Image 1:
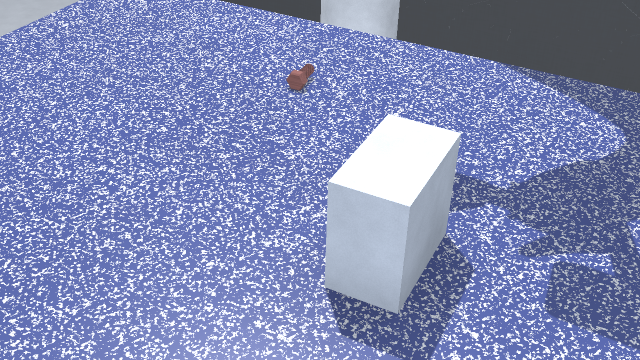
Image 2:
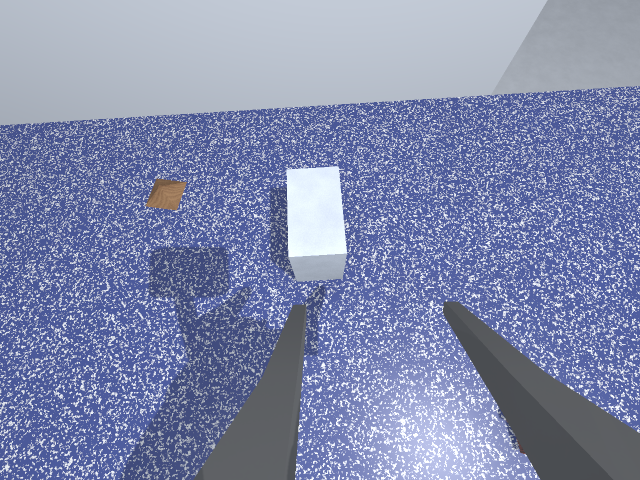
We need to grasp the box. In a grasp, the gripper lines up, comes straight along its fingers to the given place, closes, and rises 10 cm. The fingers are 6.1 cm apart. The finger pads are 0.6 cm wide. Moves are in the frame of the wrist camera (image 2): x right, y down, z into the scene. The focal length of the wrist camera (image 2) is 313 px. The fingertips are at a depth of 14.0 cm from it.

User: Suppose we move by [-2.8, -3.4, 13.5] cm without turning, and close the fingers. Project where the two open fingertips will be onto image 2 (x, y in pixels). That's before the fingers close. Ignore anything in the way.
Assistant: [281, 236] and [351, 235]

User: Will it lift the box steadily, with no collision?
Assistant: Yes

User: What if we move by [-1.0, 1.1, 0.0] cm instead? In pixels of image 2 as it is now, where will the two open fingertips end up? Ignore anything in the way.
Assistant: [283, 333] and [420, 331]

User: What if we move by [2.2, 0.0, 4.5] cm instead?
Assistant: [347, 292] and [451, 290]

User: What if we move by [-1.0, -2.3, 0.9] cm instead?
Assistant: [286, 256] and [414, 253]

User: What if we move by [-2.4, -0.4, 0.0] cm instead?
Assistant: [253, 301] and [389, 298]

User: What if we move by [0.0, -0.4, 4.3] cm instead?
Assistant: [309, 287] and [414, 284]

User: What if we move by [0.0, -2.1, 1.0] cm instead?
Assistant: [307, 261] and [435, 258]

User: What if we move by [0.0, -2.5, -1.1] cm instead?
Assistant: [305, 254] and [453, 251]
